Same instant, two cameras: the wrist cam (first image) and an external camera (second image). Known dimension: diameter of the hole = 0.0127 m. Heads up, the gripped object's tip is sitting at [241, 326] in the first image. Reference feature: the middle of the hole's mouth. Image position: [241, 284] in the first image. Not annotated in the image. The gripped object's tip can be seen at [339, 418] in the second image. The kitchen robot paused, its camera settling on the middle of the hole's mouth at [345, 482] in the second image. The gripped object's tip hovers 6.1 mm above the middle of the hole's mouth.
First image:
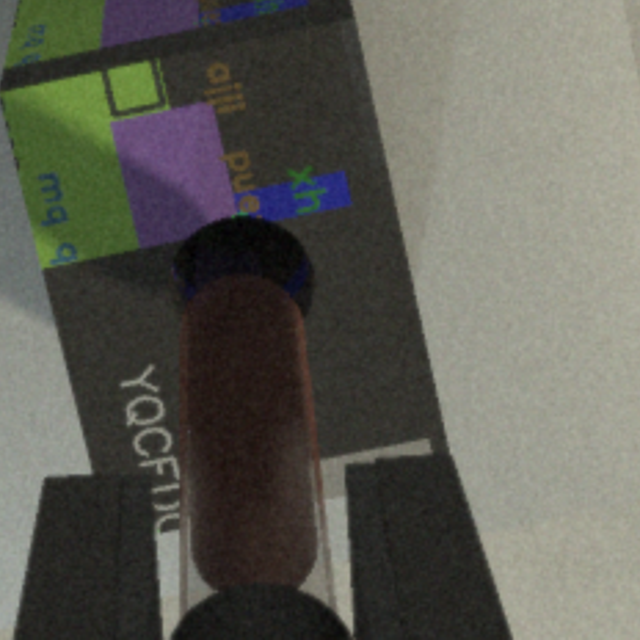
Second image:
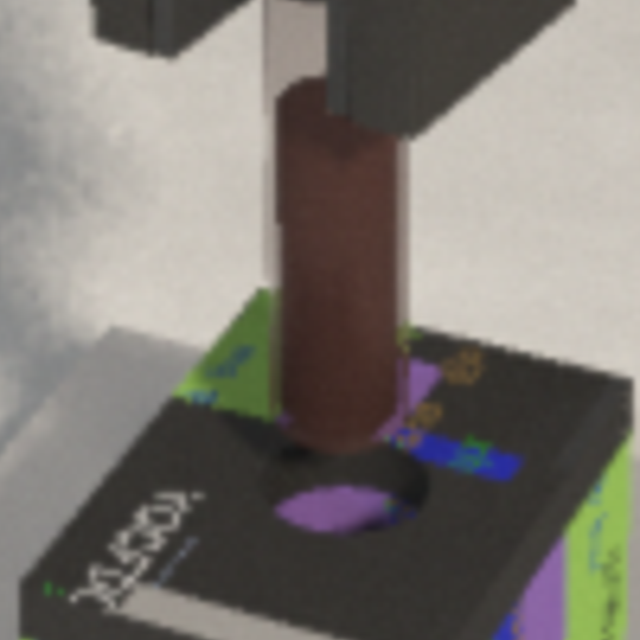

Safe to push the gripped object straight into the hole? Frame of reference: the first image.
Yes. It's lined up and straight, so push it straight in.
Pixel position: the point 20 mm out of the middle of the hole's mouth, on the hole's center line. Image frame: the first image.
[251, 423]
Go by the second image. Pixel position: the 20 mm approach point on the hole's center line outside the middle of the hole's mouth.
[344, 261]
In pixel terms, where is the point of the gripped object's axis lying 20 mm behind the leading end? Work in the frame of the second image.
[337, 192]
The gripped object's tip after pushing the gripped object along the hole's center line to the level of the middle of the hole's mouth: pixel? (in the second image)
[340, 483]
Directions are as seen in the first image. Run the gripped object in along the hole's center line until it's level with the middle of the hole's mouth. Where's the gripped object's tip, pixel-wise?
[239, 287]
